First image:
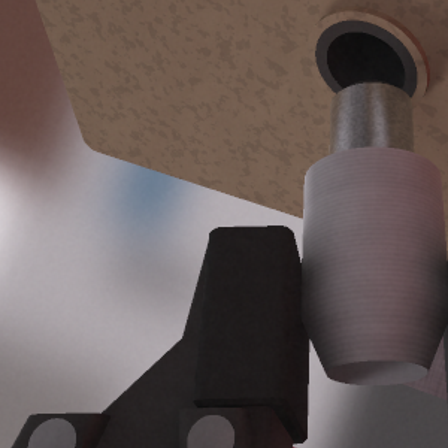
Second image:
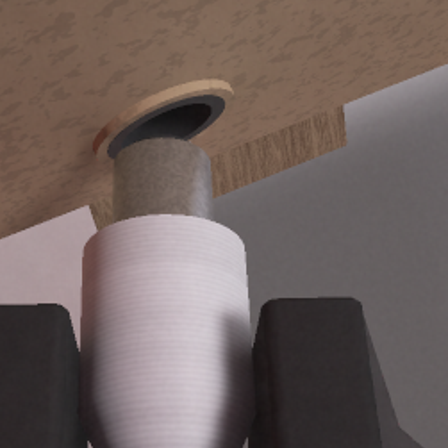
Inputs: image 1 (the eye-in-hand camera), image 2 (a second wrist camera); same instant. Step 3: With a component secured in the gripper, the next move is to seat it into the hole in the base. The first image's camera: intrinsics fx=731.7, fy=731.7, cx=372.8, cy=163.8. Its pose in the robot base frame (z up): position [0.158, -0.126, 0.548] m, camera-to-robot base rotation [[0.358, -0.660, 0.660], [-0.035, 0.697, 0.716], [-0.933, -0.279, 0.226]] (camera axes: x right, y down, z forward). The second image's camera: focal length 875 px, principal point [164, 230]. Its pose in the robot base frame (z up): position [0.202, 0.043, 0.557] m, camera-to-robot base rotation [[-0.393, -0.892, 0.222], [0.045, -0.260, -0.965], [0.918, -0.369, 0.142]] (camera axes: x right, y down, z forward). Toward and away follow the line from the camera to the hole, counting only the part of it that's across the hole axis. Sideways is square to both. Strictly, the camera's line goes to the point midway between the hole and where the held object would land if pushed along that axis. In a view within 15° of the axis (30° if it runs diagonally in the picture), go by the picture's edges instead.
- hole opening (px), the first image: [365, 67]
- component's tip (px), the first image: [371, 96]
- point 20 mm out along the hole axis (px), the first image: [308, 157]
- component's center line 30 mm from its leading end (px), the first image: [375, 295]
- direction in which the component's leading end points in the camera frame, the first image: [-0.02, -0.87, 0.49]
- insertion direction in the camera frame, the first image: [0.36, -0.66, 0.66]
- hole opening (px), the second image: [166, 129]
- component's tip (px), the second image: [161, 154]
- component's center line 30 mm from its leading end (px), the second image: [166, 390]
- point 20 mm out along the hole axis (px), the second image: [232, 273]
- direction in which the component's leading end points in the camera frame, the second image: [-0.02, -0.87, 0.49]
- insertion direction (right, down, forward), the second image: [-0.39, -0.89, 0.22]
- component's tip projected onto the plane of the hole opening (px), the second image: [150, 129]
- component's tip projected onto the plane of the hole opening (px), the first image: [379, 82]

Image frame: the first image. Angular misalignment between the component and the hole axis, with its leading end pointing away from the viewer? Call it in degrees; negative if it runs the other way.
-6

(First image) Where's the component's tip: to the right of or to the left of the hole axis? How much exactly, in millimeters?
right, 2.9 mm

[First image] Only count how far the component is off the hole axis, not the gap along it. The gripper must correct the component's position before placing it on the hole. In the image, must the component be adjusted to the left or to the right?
To the left

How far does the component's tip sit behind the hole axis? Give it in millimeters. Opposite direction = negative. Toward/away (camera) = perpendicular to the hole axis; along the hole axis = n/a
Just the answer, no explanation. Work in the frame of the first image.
1.0

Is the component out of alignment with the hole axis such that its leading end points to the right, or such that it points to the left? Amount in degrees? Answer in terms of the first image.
left, 26°

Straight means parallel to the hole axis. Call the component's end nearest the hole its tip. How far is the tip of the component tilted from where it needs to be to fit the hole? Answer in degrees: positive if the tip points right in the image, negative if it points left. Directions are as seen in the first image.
-26°
